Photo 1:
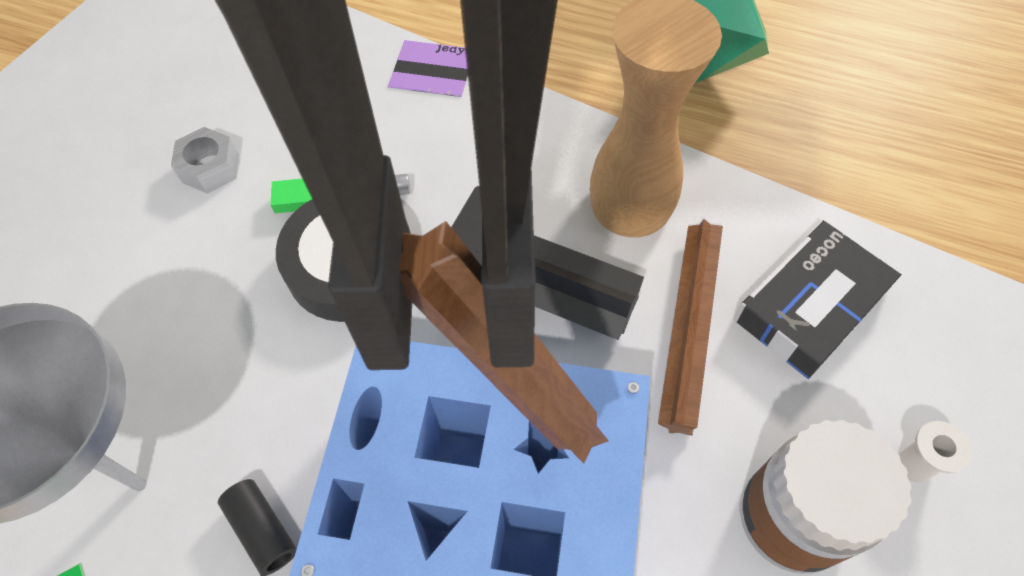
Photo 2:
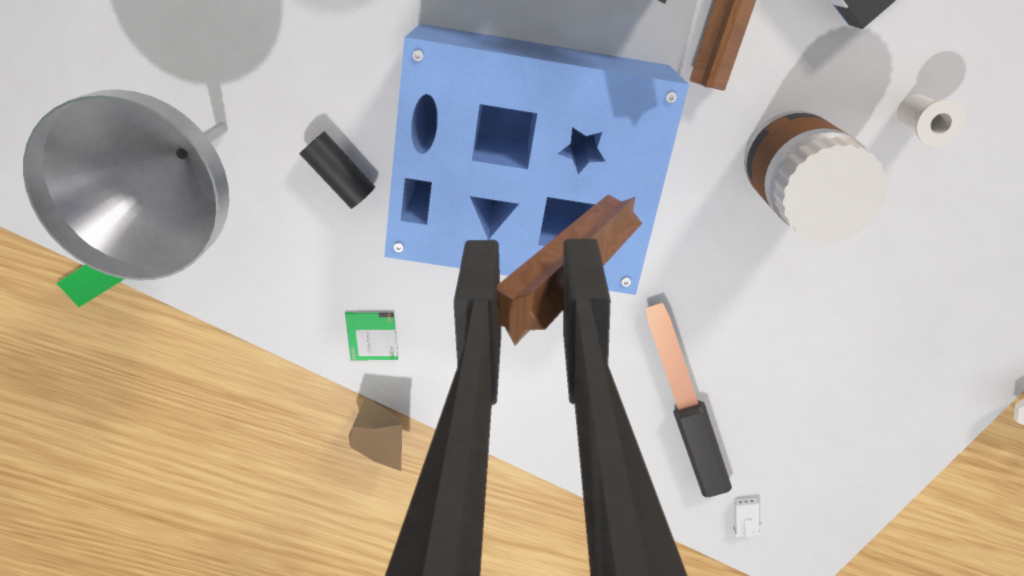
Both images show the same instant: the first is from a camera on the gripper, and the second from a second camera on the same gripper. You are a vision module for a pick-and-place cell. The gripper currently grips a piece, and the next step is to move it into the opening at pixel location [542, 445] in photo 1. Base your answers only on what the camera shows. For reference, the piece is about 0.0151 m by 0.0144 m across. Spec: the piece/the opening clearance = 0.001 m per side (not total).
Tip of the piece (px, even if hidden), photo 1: [582, 437]
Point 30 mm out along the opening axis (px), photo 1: [544, 414]
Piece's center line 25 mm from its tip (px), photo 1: [551, 402]
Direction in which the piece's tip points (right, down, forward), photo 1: [0.39, 0.51, 0.77]
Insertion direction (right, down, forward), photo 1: [0.02, 0.48, 0.88]
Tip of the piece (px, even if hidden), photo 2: [621, 213]
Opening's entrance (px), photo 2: [583, 149]
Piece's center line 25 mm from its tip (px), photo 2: [600, 233]
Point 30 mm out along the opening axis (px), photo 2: [588, 172]
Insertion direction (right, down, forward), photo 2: [0.02, -0.43, 0.90]
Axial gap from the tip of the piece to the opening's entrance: 41.6 mm
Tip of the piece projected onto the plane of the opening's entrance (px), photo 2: [609, 177]
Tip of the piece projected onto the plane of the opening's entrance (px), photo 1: [575, 476]
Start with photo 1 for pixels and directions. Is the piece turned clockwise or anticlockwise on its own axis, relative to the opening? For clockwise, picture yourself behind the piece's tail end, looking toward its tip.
Anticlockwise
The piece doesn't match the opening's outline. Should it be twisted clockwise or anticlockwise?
clockwise
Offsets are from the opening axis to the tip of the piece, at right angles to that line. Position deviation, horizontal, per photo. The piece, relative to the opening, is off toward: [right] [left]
Right
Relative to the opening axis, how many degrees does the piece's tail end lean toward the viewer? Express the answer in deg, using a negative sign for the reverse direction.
-1
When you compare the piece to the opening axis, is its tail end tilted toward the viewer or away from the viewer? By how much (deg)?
1 degree away
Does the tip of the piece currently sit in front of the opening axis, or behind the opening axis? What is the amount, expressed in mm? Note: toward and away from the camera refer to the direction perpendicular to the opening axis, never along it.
9.1 mm in front
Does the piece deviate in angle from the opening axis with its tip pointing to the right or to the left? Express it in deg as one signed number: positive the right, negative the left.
22
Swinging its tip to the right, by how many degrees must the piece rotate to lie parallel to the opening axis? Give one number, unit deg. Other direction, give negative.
-22
